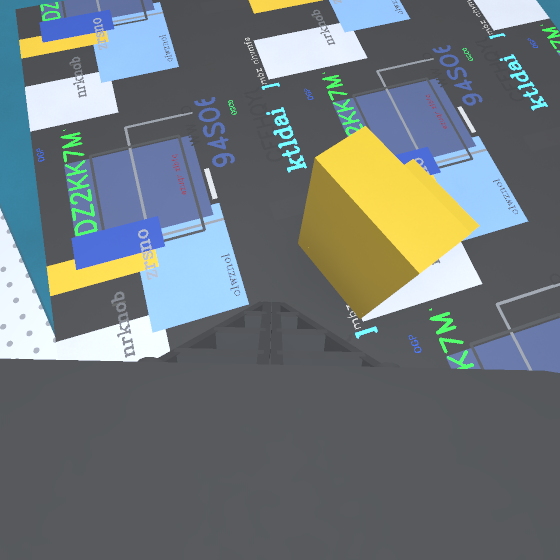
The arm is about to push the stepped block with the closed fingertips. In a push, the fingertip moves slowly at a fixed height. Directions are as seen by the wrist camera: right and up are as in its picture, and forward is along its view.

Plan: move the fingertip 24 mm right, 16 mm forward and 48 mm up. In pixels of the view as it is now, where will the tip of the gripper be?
(339, 169)

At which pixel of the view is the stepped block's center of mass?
(374, 235)

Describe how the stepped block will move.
It slides, and turns clockwise by about 15° (seen from above).
